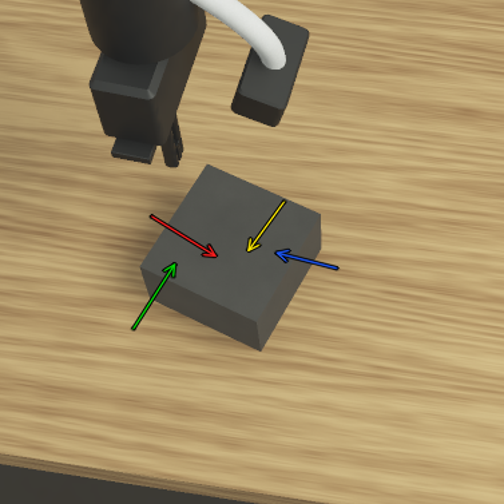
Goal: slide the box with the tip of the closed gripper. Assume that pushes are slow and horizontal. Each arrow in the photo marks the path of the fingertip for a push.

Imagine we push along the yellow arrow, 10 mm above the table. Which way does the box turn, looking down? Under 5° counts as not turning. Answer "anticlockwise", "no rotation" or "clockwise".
no rotation
